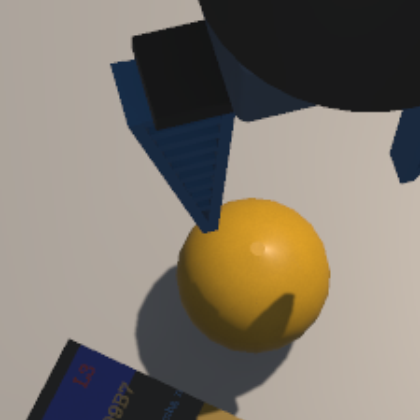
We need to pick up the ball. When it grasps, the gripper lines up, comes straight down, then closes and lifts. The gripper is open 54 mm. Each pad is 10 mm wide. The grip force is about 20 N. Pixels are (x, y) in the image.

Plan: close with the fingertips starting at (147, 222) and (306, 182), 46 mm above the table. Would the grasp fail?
Yes.
